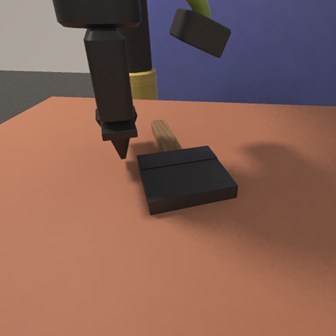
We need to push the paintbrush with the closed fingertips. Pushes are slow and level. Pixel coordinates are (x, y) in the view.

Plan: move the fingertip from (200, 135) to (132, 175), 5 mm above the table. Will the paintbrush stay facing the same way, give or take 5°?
No

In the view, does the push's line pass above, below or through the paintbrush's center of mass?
Above it

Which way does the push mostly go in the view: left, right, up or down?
left
